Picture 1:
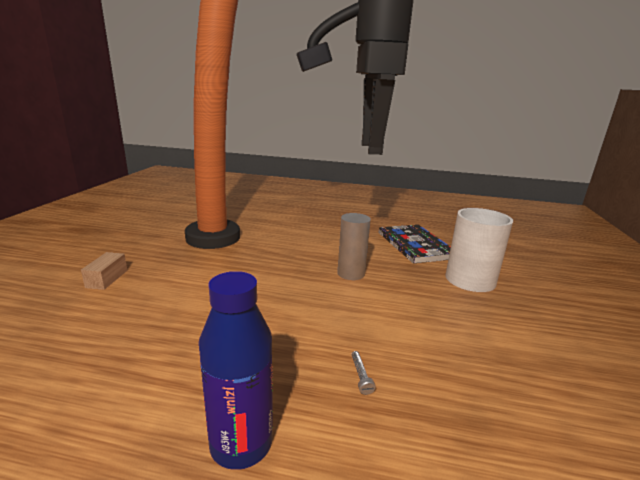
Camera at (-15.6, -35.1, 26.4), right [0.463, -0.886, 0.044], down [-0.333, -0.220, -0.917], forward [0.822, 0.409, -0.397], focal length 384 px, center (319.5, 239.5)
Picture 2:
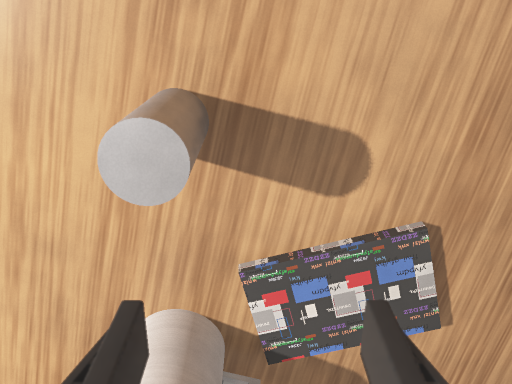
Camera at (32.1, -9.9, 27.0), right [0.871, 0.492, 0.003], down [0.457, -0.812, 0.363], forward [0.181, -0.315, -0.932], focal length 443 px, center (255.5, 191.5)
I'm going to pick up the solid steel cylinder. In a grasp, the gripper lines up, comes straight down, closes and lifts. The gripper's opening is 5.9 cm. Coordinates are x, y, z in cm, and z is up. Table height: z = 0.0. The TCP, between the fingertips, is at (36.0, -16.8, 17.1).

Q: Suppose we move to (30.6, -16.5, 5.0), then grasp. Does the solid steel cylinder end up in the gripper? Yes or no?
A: Yes

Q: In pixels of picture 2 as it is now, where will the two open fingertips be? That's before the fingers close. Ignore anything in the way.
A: (104, 126) and (221, 126)

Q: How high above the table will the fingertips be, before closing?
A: 5.0 cm

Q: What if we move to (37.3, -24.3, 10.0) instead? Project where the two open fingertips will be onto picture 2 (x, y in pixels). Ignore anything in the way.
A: (140, 356) and (263, 356)

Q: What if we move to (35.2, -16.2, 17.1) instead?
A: (130, 301) and (351, 301)
